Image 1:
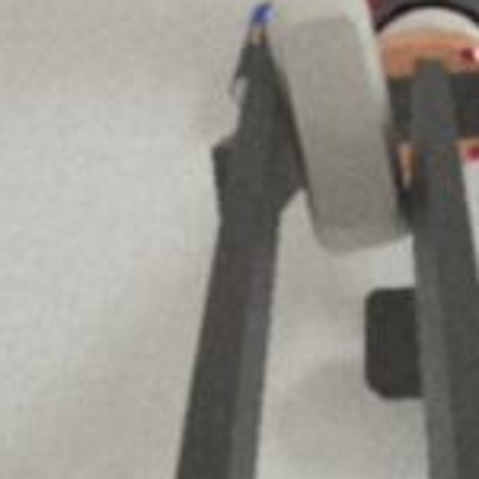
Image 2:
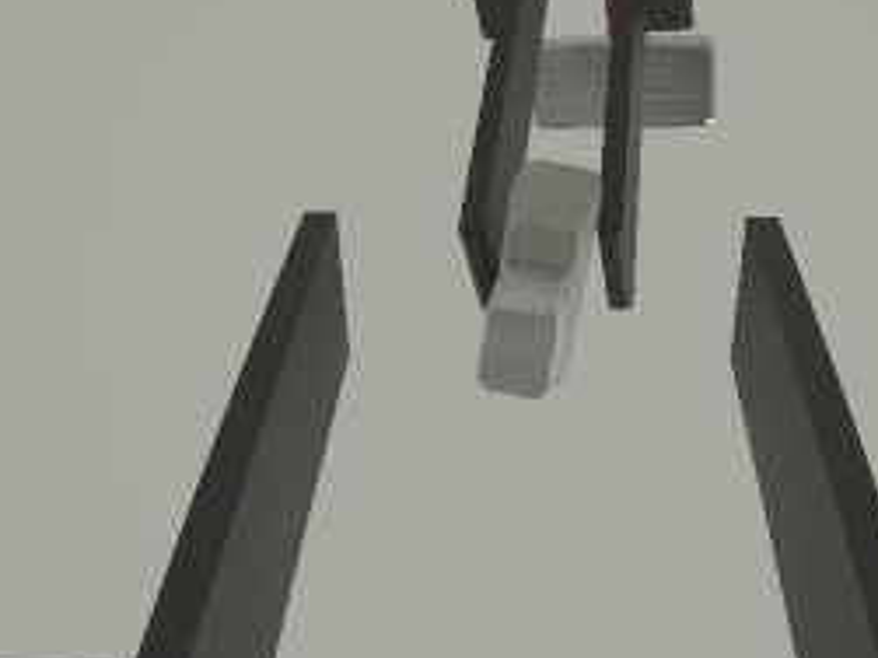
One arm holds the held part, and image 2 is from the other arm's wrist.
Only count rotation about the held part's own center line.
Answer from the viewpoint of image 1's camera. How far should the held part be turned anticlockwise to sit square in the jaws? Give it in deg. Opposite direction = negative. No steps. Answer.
-13

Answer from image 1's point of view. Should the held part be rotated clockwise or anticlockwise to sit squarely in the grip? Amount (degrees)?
clockwise, 13 degrees

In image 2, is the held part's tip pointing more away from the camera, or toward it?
toward

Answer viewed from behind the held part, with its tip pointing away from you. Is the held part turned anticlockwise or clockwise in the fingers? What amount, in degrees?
anticlockwise, 13 degrees

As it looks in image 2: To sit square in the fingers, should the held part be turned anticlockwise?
yes
